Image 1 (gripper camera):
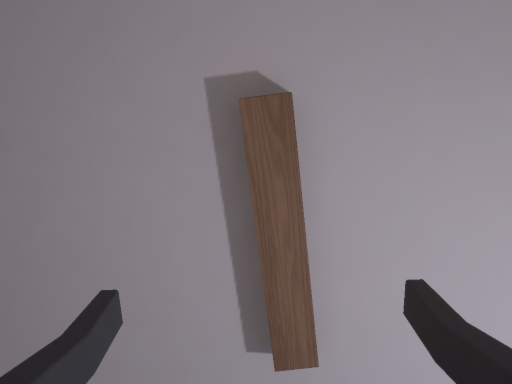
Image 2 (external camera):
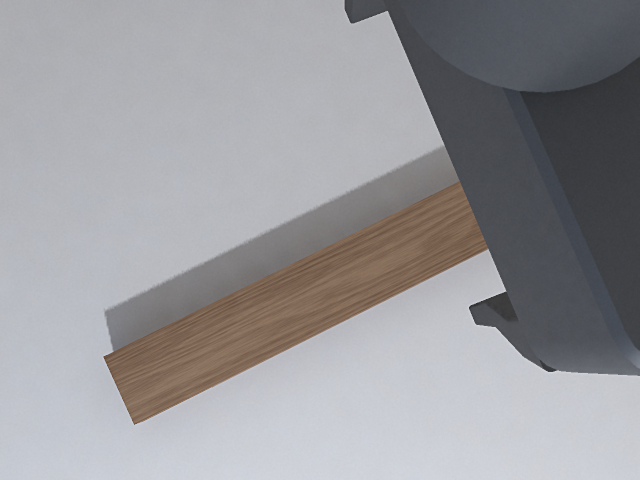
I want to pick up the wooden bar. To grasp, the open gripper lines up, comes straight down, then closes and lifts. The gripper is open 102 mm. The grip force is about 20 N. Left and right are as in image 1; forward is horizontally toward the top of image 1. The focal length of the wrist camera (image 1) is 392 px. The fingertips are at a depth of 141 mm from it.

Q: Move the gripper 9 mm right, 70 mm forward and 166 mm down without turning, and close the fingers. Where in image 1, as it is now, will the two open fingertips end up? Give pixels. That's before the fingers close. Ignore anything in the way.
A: (200, 95) and (342, 89)

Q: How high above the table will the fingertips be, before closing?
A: 11 mm

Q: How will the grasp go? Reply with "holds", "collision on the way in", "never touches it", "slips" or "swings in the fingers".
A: holds
